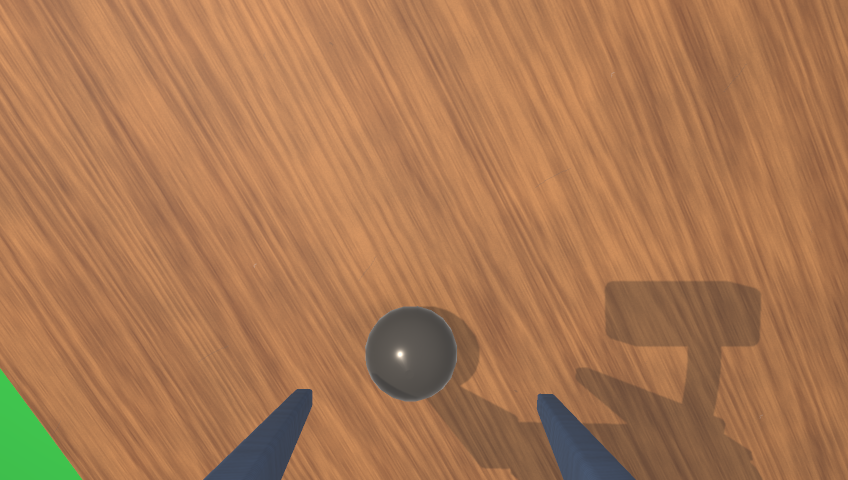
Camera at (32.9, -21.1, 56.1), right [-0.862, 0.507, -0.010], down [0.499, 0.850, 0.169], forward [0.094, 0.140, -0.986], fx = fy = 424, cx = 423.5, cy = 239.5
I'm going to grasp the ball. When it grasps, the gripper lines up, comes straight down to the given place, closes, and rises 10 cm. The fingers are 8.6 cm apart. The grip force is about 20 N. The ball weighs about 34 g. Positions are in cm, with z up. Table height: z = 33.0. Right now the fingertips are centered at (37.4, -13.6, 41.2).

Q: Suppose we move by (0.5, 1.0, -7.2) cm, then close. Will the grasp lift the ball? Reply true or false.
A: true
